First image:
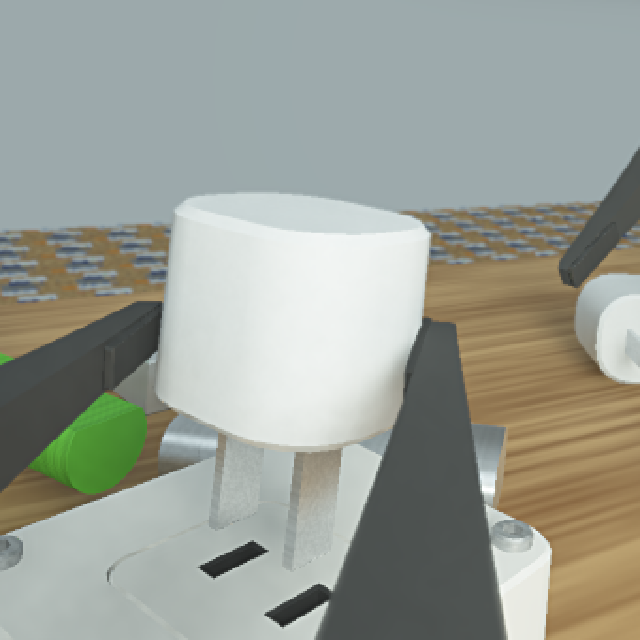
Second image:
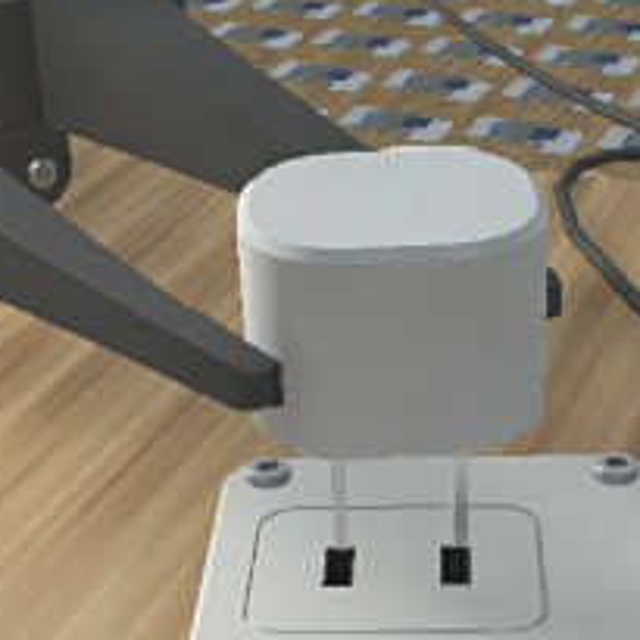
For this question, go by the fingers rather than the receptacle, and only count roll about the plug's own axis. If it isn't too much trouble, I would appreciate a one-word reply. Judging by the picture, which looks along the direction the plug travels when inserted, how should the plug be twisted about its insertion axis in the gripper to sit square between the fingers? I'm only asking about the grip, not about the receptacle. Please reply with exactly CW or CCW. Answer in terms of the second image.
CCW

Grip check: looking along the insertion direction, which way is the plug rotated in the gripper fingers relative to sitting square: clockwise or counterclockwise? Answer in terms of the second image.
Clockwise

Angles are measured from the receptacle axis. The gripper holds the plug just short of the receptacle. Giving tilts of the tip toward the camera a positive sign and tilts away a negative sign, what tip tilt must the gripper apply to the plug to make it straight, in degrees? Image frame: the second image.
+3°

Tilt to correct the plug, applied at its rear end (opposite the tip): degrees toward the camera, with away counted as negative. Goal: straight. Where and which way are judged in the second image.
-3°

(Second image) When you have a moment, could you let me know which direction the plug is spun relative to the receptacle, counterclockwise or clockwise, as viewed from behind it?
Counterclockwise

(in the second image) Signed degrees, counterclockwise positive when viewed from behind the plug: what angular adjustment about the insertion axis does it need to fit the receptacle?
-4

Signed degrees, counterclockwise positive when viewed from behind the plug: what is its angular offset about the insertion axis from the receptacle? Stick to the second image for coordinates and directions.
+4
